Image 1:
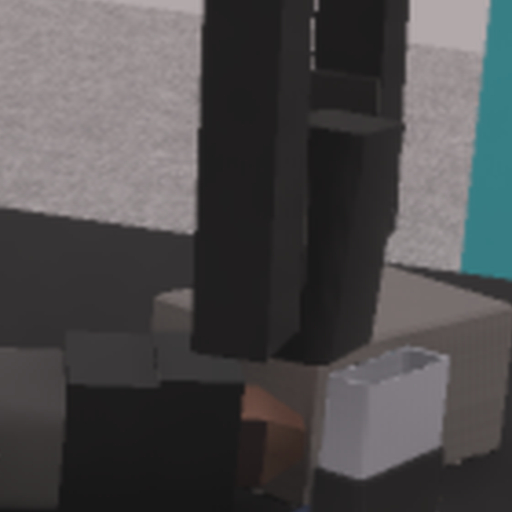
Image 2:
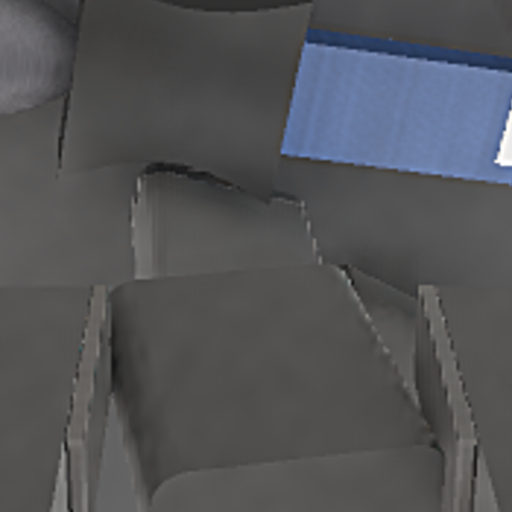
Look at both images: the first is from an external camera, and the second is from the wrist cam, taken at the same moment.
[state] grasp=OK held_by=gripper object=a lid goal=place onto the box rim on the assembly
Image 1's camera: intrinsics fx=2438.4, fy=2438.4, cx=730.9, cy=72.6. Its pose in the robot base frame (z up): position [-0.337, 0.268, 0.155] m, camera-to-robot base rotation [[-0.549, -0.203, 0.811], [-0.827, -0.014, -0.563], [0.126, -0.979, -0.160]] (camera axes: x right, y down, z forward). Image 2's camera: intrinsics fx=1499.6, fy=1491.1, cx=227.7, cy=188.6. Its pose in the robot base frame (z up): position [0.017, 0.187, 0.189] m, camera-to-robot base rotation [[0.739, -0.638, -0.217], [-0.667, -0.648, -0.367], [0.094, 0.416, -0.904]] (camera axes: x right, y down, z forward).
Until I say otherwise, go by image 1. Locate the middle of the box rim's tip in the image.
[390, 365]
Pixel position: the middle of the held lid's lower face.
[309, 346]
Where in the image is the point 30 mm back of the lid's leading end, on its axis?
[342, 142]
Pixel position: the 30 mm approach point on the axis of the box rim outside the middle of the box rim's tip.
[412, 165]
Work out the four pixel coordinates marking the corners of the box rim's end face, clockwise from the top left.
[325, 374], [408, 345], [452, 357], [371, 387]
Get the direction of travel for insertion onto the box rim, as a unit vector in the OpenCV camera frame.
[-0.13, 0.98, 0.16]
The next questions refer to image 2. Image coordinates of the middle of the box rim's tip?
[256, 400]
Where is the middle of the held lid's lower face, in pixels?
[227, 321]
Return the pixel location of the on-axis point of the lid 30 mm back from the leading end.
[293, 495]
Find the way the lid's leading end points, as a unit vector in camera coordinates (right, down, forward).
[-0.19, -0.43, 0.88]
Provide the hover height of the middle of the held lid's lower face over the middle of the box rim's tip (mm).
1.9 mm
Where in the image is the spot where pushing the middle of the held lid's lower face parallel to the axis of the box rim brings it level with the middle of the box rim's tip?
[225, 312]
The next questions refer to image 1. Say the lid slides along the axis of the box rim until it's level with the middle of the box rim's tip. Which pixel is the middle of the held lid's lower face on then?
[308, 359]
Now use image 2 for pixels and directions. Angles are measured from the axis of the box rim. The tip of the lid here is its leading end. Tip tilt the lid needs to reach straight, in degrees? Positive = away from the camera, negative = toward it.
+2°
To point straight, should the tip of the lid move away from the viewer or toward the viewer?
away
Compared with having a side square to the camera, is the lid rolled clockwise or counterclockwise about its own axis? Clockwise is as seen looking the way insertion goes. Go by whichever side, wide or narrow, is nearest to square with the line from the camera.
Clockwise
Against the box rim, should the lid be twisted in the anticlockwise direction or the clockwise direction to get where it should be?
clockwise
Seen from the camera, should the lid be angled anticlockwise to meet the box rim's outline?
No
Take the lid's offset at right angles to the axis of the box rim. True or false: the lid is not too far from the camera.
True
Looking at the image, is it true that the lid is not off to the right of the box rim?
Yes
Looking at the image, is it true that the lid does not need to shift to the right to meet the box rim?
No
